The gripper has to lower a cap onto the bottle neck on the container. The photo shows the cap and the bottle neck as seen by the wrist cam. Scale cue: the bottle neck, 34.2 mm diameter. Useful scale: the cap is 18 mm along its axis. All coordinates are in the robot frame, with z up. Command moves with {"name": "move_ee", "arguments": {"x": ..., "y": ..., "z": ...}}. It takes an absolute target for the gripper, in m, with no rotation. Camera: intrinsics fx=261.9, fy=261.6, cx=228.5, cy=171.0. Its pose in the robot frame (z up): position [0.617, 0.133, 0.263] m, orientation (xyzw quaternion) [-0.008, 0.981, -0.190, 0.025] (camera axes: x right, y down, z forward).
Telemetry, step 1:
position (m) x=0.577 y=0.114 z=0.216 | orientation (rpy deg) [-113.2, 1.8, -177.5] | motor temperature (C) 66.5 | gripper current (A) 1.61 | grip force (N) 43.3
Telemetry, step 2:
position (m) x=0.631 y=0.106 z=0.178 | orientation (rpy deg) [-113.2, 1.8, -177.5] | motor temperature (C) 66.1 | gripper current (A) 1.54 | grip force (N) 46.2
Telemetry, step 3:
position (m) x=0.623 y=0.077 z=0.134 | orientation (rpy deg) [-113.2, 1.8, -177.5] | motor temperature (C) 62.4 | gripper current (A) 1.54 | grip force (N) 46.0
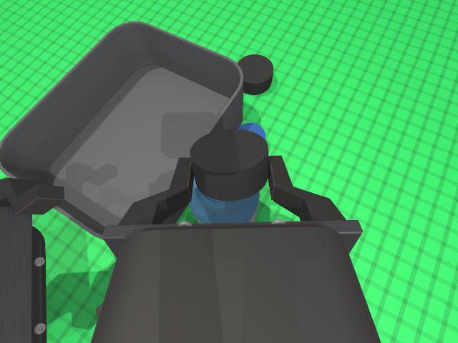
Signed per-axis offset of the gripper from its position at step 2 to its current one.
x=-0.008 y=-0.029 z=-0.044

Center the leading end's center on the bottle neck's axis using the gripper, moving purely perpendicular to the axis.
{"name": "move_ee", "arguments": {"x": 0.630, "y": 0.074, "z": 0.134}}
